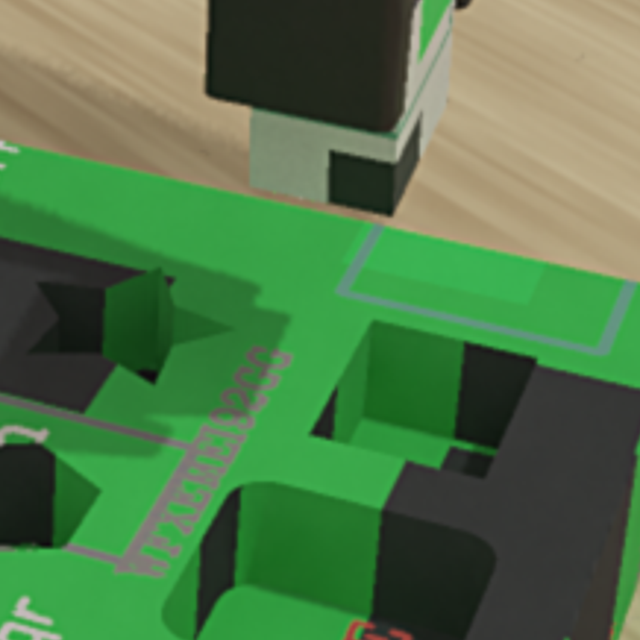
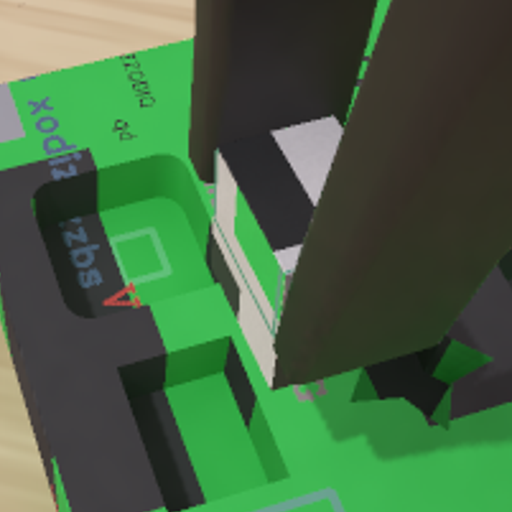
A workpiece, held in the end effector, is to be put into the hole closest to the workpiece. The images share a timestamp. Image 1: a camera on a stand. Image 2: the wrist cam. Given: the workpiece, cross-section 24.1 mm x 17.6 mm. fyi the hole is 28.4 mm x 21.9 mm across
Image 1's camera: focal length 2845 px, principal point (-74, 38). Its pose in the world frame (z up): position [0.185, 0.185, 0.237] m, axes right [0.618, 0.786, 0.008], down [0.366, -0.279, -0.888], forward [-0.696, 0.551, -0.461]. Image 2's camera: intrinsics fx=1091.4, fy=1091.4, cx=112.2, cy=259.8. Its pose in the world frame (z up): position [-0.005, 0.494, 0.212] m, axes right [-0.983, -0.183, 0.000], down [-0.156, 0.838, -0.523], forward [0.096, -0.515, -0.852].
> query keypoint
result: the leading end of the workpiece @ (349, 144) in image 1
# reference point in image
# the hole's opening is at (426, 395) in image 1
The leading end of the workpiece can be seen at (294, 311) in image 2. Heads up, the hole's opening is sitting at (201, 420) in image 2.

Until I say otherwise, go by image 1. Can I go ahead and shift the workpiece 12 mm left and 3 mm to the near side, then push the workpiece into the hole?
No. That move goes the wrong way. Swing the workpiece's back end 8° to the far side, pivoting on its lower end. Move the workpiece 12 mm right and 3 mm to the near side. Then slide it straight in.
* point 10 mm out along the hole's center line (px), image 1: (433, 328)
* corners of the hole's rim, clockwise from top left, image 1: (372, 318), (539, 357), (484, 479), (308, 435)
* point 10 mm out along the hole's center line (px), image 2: (205, 396)
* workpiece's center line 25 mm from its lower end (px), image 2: (310, 198)
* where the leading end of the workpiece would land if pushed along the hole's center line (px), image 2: (268, 401)
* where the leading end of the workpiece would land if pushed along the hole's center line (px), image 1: (329, 371)
